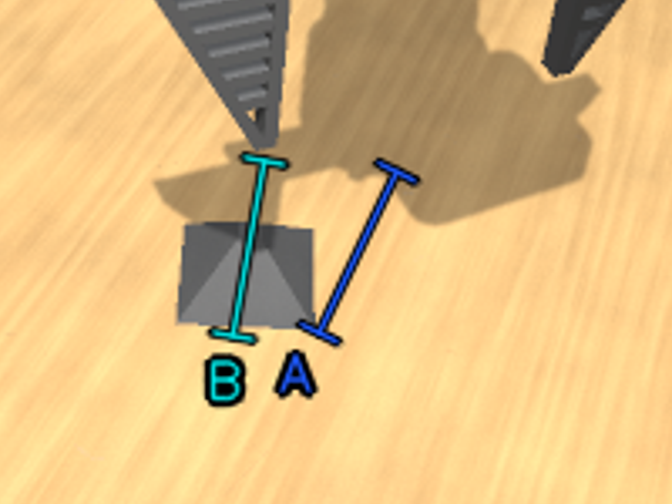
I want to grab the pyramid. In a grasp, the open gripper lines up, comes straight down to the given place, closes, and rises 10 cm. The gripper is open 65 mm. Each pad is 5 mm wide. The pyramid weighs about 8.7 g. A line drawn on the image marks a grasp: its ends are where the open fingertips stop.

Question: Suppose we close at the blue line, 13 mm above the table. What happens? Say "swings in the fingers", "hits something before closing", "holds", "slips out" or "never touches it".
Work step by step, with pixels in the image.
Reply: Open fingertips: (319, 333) and (396, 172)
Way in: clear.
Between the pads: nothing. They close 16 mm to the side of it.
Answer: never touches it
